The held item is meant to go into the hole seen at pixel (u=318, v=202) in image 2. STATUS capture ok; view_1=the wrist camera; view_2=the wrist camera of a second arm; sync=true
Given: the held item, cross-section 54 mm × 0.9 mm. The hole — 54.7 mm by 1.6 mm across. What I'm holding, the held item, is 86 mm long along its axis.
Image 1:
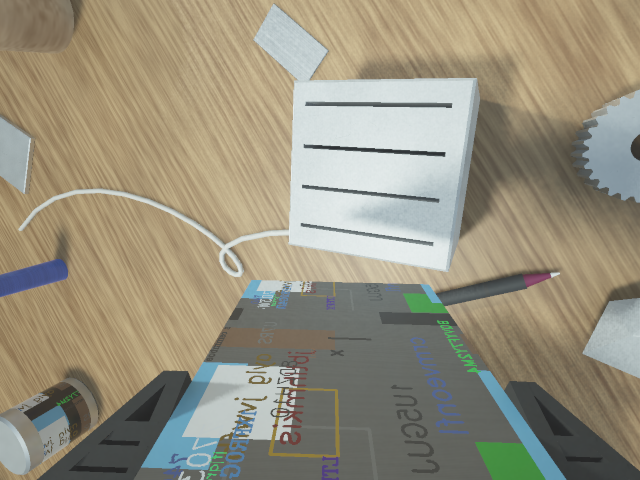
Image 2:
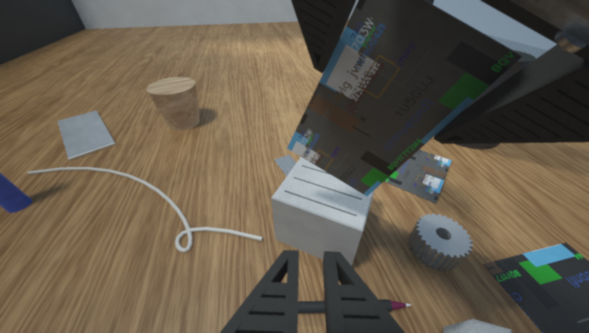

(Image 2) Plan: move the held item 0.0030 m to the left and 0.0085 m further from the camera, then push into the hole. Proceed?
Not yet. Tilt the held item's back end 21.3° to the left and 5.8° further from the camera, pivoting on its tip. Roll it 2.2° clockwise, as seen from its back end. Then make that move, and guide it straight in.
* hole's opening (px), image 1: [362, 233]
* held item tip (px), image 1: [339, 283]
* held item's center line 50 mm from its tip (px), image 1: [346, 385]
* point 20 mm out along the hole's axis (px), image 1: [344, 245]
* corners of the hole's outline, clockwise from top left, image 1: [302, 223], [431, 241], [431, 246], [301, 226]
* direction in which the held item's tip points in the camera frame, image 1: [0.03, -0.25, 0.97]
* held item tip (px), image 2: [326, 172]
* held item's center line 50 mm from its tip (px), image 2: [378, 103]
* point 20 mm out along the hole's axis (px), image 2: [320, 182]
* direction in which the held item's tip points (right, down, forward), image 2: [-0.34, 0.61, 0.72]
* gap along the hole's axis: 0.0372 m
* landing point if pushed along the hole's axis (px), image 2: [321, 212]
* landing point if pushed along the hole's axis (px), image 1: [373, 253]
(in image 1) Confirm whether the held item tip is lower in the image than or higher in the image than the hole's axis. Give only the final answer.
lower
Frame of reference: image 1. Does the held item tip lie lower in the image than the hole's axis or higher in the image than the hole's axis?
lower
